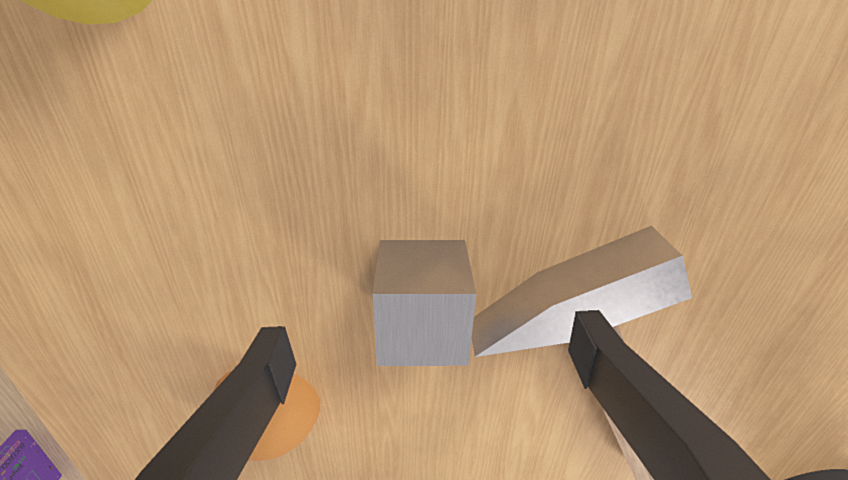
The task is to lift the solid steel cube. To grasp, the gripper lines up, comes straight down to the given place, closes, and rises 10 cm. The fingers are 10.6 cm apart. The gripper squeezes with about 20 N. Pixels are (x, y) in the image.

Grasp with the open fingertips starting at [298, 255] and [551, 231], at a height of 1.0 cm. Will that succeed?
Yes.
